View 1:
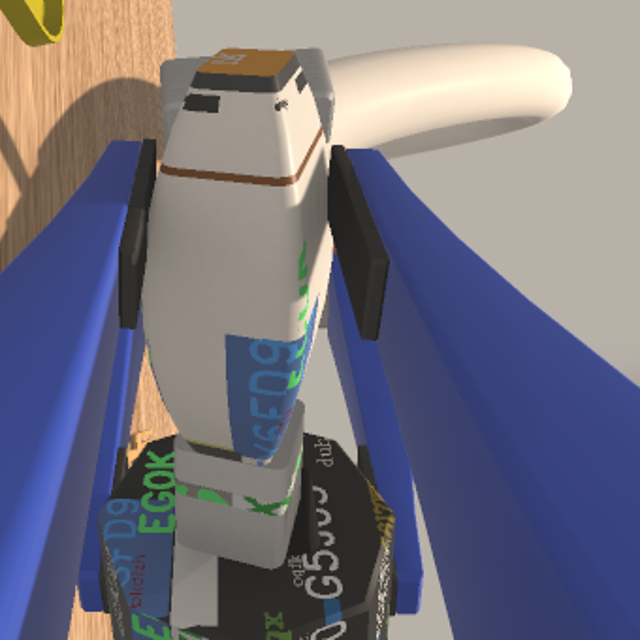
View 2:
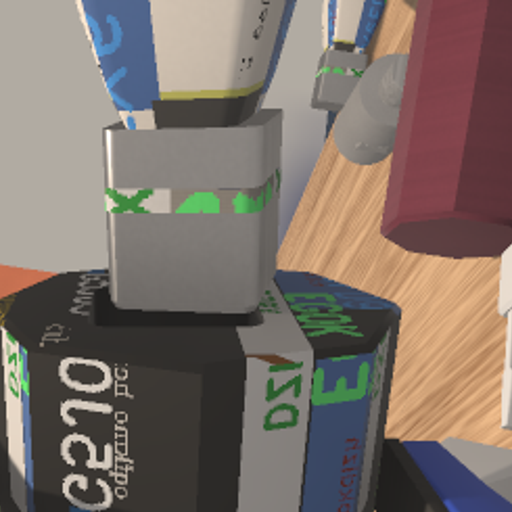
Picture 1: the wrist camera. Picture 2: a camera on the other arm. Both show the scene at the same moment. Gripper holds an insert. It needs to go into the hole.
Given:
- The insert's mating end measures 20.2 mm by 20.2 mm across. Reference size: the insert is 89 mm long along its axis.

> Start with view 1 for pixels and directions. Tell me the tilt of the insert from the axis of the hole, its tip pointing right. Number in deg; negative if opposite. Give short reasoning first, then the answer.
Tip at (239, 520)
50 mm back along its center line: (243, 289)
If it were straight, that would be at (230, 296)
The difference has a component of 12.8 px right
At about 6.03 px/mm, that's 12.8 / 6.03 = 2.1 mm
Its rear end leans asin(2.1 / 50) = 2° that way, so its tip points left
So: -2
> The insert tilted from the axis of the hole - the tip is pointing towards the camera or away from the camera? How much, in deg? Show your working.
If it were straight, the insert would be seen about 43° from end-on
It's seen about 46° from end-on
Its rear end leans 46 - 43 = 3° away from the camera, so its tip points towards the camera
So: towards, 3°
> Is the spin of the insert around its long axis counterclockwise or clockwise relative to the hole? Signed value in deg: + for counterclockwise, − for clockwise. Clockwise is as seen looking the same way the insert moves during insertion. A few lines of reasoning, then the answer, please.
Across its tip, its midline runs from (191, 508) to (289, 531)
Matched to the hole, that would run from (189, 518) to (290, 521)
So it's rolled about 15° clockwise
So: -15
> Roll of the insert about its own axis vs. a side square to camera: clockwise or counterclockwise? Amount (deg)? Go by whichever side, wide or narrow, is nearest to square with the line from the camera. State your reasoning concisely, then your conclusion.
Across its tip, its midline runs from (191, 508) to (289, 531)
Square to the camera, that would run from (189, 517) to (290, 523)
So it's rolled about 13° clockwise
So: clockwise, 13°
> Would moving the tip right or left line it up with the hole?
right
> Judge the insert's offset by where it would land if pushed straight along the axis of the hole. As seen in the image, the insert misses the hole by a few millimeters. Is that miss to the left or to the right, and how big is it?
To the left, 3.2 mm
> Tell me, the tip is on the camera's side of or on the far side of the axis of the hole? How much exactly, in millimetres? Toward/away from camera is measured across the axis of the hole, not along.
camera's side, 4.4 mm
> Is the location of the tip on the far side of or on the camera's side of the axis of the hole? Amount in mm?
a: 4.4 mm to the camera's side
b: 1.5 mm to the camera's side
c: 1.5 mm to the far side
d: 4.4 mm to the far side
a
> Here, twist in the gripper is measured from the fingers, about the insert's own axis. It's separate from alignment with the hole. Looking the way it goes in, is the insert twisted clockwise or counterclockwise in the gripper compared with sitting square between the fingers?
It's twisted clockwise in the gripper.
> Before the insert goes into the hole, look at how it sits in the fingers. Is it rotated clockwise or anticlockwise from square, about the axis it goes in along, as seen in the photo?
It's rotated clockwise from square.
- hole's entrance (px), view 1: (255, 506)
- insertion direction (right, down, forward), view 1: [0.07, 0.91, 0.41]
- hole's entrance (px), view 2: (173, 305)
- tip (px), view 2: (196, 291)
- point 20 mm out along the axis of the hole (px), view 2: (177, 149)
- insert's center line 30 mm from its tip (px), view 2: (195, 55)
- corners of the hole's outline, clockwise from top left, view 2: (94, 286), (249, 286), (268, 327), (85, 327)
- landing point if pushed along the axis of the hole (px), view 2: (195, 297)
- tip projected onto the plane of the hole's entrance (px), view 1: (239, 523)
